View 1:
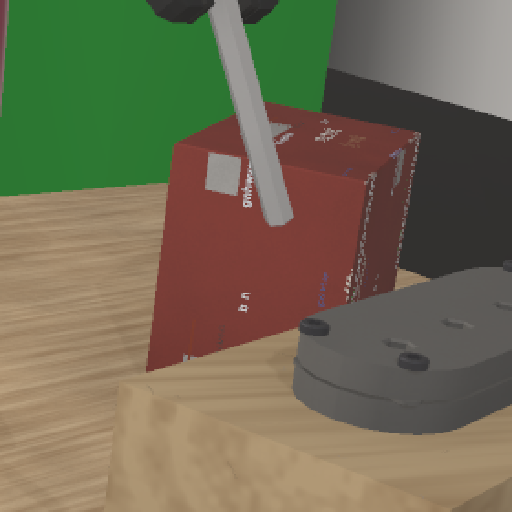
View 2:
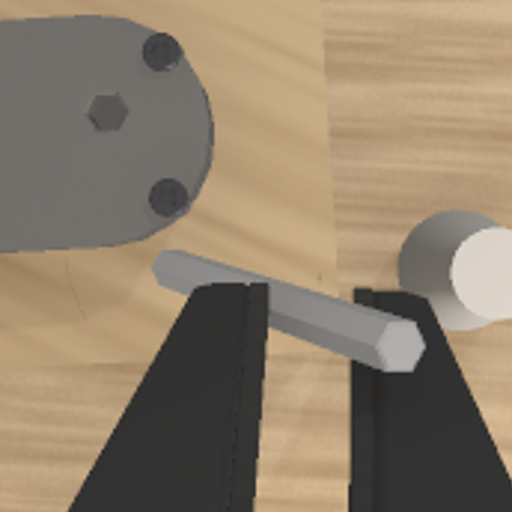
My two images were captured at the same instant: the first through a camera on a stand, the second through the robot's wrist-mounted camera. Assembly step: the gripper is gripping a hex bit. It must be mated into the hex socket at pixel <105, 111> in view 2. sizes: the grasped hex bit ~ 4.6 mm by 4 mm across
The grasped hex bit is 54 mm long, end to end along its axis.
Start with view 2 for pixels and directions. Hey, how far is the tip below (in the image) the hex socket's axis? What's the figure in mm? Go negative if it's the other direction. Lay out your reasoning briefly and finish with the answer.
Tip at (169, 267), hex socket at (105, 111)
Gap along the axis ≈ 16.0 mm
Pushed straight in, it lands at (181, 266)
Its miss has a component of 155.0 px down in the image
Scale that way ≈ 7.99 px/mm
Offset = 155.0 / 7.99 = 19.4 mm
Answer: 19.4

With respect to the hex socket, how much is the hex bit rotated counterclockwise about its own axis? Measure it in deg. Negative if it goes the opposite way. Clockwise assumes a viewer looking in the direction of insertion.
-6

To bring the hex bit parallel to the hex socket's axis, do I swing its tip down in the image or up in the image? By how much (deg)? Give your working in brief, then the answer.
Tip at (169, 267)
50 mm back along its center line: (377, 338)
If it were straight, that would be at (107, 272)
The difference has a component of 68.3 px down in the image
At about 12.51 px/mm, that's 68.3 / 12.51 = 5.5 mm
Its rear end leans asin(5.5 / 50) = 6° that way, so its tip points up in the image
Answer: Down, 6 degrees

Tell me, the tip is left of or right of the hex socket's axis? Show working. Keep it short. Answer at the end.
Tip at (169, 267), hex socket at (105, 111)
Gap along the axis ≈ 16.0 mm
Pushed straight in, it lands at (181, 266)
Its miss has a component of 77.2 px right
Scale that way ≈ 7.96 px/mm
Offset = 77.2 / 7.96 = 9.7 mm
Answer: Right

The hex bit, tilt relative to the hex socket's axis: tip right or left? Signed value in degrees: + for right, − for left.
-26

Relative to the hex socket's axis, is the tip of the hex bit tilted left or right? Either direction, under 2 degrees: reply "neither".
Left
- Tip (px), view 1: (279, 219)
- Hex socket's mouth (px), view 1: (399, 344)
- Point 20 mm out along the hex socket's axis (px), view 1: (420, 221)
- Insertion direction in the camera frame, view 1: [-0.17, 0.93, 0.31]
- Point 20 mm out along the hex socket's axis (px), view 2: (81, 94)
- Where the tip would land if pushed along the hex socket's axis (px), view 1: (265, 317)

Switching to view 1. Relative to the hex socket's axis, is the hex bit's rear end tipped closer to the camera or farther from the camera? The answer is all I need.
Closer

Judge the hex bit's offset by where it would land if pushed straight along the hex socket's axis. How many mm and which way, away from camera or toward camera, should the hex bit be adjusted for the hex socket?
2.8 mm toward the camera.

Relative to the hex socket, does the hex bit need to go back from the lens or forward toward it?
Forward toward the lens, 2.8 mm.

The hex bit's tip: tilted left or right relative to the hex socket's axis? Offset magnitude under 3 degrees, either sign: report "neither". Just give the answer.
Right

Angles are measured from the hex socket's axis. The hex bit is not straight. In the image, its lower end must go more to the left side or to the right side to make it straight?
left
